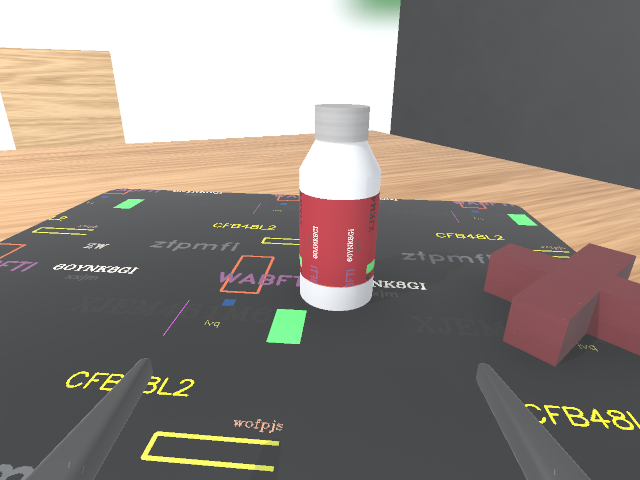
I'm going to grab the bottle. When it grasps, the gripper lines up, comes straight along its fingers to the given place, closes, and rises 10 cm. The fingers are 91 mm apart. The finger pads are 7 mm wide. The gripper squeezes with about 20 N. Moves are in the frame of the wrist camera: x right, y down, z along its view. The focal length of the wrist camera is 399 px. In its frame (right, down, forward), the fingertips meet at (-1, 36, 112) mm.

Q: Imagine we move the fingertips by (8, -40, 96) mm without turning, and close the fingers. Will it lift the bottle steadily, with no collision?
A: No

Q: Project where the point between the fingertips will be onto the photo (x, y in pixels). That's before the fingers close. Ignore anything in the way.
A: (331, 231)

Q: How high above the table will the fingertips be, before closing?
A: 48 mm

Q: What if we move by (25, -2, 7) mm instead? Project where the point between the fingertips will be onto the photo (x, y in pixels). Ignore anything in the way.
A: (397, 354)

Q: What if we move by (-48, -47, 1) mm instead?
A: (146, 201)

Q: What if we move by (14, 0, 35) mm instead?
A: (355, 337)

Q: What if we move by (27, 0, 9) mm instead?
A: (403, 359)

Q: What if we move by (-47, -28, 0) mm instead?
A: (146, 269)

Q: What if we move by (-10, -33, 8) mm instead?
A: (280, 249)

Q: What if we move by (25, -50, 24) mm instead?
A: (388, 198)

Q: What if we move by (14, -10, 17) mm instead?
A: (357, 321)
